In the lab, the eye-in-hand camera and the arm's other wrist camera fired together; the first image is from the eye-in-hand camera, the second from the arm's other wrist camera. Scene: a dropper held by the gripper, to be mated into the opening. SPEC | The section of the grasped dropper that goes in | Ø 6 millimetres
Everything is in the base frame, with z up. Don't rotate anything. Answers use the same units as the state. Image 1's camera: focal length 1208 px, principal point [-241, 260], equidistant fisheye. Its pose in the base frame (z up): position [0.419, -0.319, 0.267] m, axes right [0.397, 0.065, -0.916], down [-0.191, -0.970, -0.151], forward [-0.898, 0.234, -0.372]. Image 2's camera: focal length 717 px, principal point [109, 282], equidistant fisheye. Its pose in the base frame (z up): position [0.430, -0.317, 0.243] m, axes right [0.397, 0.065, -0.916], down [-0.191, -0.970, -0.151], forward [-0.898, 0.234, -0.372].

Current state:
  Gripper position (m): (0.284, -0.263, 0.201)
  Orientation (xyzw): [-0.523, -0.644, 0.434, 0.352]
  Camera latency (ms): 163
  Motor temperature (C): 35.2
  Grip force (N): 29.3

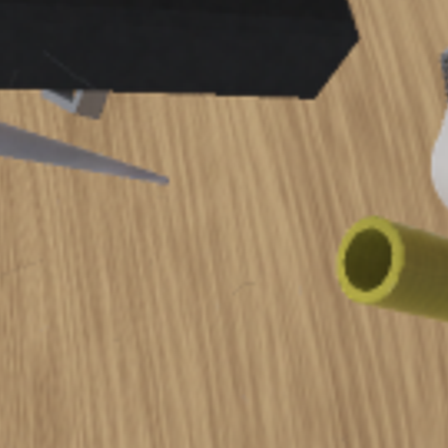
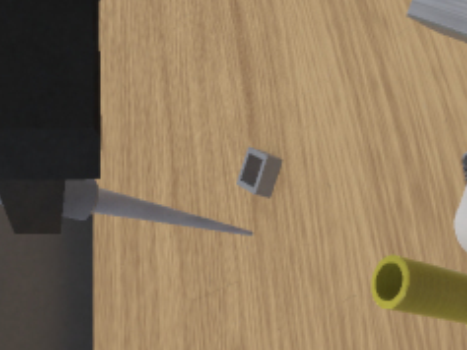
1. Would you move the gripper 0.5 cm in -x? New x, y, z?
(0.279, -0.263, 0.201)
